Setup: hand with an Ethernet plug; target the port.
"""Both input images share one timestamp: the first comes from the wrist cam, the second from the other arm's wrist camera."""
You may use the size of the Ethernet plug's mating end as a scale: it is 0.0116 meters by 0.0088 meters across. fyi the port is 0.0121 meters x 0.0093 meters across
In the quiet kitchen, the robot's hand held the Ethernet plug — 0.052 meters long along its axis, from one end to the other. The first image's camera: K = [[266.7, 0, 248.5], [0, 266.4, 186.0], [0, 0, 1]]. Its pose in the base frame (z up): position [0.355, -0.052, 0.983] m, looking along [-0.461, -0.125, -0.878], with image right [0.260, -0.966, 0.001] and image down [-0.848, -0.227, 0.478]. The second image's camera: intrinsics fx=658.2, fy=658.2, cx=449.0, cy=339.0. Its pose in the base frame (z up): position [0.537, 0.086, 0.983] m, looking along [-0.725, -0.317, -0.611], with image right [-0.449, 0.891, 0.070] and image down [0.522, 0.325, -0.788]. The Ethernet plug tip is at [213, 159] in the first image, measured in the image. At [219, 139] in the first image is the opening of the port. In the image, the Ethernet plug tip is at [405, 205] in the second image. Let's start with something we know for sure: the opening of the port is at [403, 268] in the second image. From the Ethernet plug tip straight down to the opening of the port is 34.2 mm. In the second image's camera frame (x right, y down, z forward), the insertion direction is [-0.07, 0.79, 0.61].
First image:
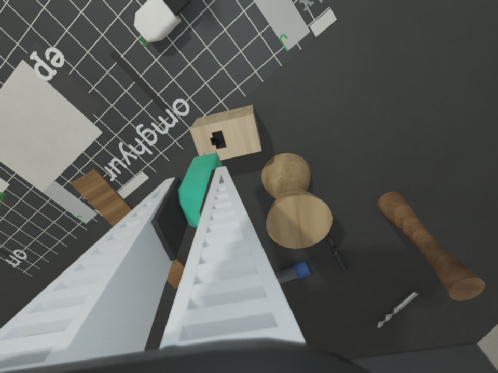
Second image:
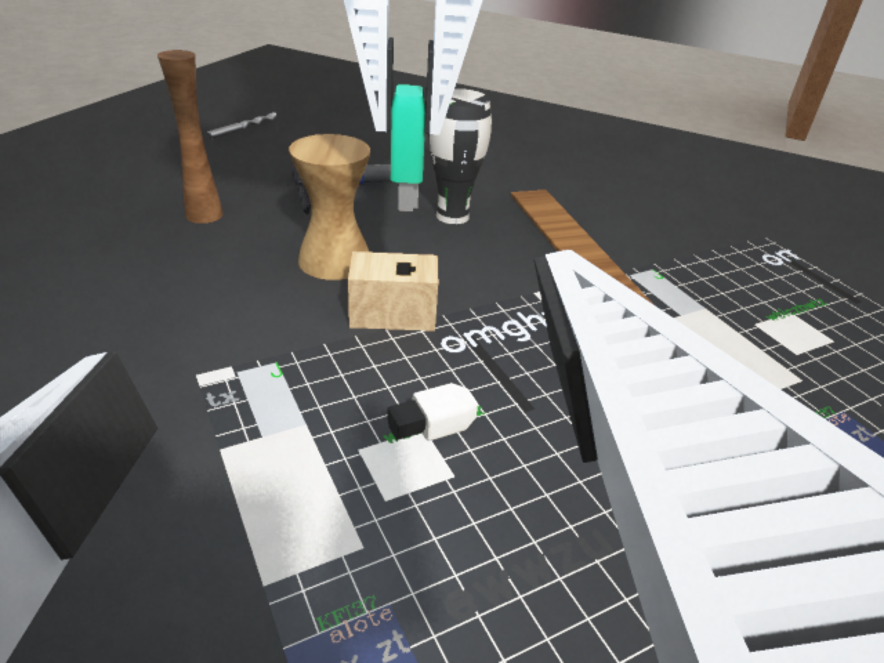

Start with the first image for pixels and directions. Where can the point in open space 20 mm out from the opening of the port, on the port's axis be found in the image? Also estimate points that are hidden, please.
[215, 150]
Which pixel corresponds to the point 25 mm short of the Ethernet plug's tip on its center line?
[207, 179]
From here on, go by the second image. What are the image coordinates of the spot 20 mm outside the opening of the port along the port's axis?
[404, 232]
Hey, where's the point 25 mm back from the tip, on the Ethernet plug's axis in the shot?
[407, 153]
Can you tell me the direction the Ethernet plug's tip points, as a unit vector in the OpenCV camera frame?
[-0.07, 0.79, 0.61]
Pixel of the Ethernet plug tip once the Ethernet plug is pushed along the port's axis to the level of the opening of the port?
[403, 268]
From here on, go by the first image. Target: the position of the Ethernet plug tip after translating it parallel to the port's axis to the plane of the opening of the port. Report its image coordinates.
[219, 139]
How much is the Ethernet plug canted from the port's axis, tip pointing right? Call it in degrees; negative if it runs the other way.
0
